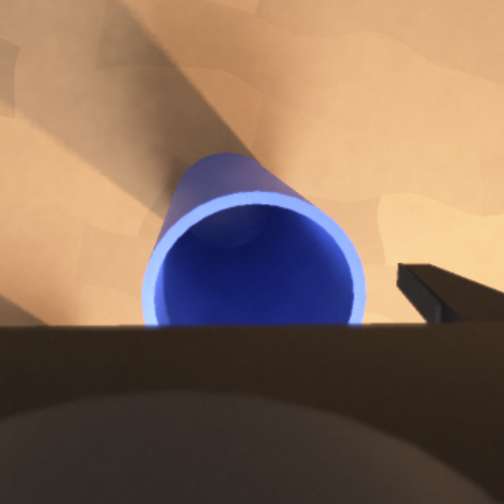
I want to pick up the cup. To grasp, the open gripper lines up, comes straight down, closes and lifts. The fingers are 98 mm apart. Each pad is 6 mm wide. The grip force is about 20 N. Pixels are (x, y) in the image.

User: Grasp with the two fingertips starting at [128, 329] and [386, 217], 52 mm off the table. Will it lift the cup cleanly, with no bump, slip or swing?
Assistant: Yes.
